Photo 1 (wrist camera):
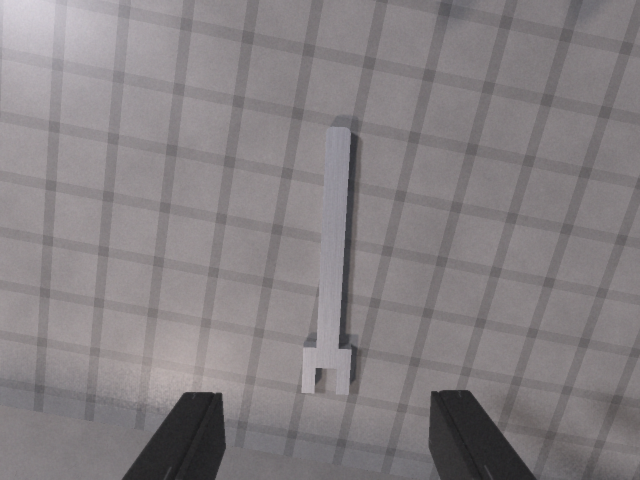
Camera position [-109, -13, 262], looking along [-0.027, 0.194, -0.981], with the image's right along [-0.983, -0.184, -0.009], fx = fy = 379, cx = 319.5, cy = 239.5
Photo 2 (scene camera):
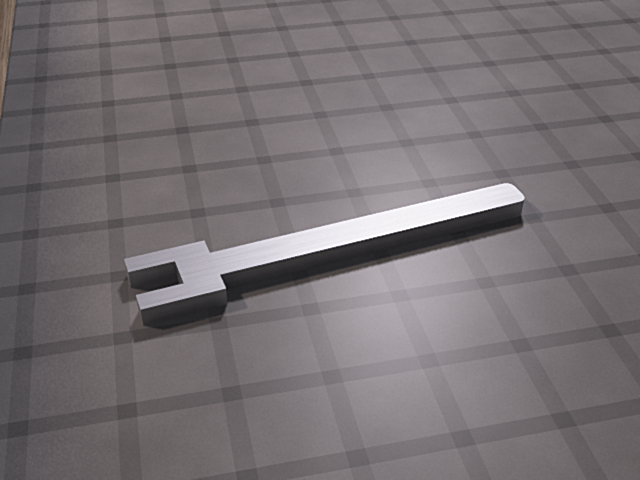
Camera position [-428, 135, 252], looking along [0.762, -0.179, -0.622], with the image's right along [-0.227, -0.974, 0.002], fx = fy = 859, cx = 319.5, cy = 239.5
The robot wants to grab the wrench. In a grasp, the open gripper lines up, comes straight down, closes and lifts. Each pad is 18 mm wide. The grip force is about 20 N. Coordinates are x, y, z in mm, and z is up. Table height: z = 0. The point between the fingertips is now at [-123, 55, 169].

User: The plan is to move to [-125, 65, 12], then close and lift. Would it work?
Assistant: No
